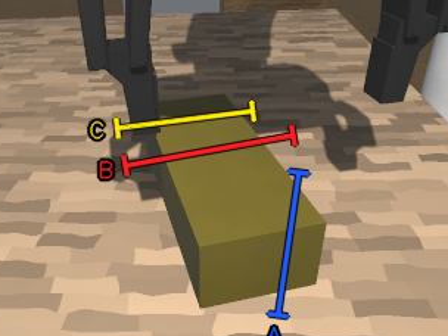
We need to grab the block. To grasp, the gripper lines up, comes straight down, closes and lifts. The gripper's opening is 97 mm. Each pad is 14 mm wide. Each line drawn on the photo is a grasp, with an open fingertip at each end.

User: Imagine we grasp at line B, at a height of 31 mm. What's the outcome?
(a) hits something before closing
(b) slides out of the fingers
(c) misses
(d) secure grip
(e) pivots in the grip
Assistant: d
